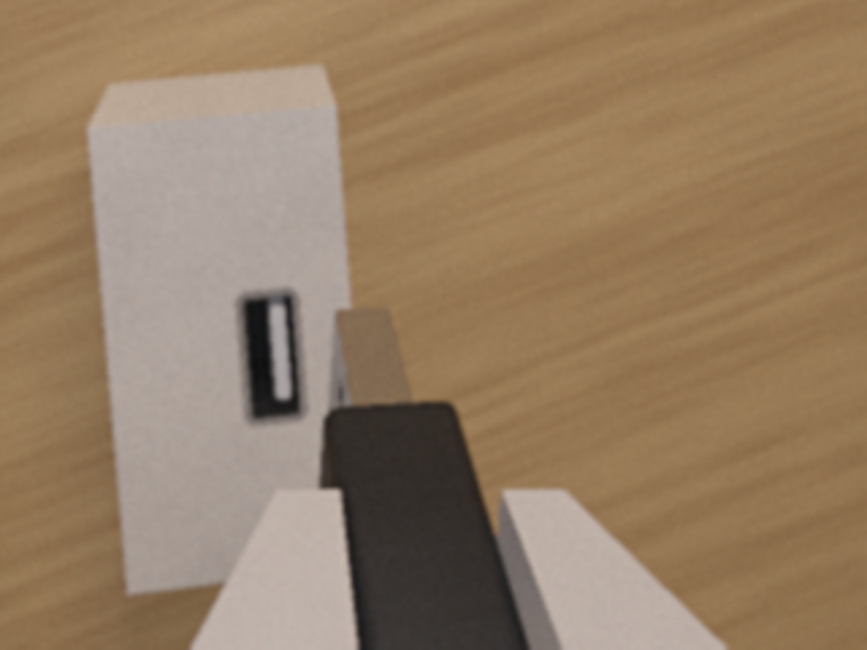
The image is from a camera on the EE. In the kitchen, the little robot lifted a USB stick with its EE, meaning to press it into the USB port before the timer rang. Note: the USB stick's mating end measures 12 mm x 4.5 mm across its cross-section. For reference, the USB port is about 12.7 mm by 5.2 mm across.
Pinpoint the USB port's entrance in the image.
x=271, y=357

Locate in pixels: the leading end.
x=357, y=367

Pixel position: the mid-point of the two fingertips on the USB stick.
x=415, y=616

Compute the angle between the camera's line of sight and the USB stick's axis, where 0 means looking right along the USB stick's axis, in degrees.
43

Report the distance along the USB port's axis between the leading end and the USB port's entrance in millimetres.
22.0 mm

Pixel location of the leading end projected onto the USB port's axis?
x=279, y=491

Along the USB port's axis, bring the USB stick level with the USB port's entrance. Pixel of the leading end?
x=334, y=257

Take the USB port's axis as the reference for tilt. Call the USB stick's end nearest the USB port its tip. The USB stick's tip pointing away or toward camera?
toward

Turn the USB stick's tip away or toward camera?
away

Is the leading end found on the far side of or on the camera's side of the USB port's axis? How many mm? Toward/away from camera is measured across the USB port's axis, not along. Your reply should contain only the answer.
9.2 mm to the camera's side

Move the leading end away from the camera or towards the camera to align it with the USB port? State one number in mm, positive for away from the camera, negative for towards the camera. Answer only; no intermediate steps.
9.2

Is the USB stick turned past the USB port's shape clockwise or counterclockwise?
clockwise

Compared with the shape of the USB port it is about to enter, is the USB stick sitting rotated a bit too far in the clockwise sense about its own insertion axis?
Yes

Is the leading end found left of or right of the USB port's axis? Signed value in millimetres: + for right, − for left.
7.5

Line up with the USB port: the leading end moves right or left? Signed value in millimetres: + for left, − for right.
7.5

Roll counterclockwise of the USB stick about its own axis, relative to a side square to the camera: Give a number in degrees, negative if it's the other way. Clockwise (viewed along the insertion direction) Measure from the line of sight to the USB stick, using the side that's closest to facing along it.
-12
